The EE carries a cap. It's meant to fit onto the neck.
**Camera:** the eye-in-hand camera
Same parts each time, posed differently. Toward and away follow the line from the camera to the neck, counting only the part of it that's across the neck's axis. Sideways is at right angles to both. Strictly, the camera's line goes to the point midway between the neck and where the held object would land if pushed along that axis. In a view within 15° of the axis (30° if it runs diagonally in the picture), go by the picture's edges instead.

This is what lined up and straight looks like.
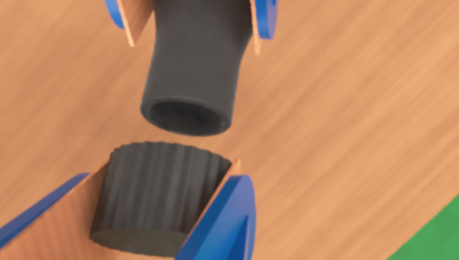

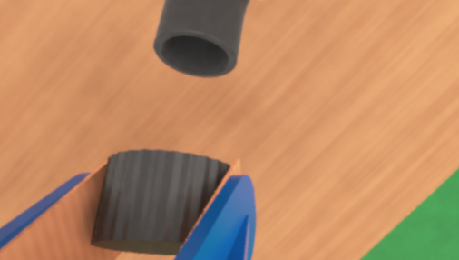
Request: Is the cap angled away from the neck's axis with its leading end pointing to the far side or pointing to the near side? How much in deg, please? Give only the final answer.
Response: Near side, 6°
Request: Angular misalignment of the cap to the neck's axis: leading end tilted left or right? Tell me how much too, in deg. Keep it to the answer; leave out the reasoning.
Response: Left, 3°
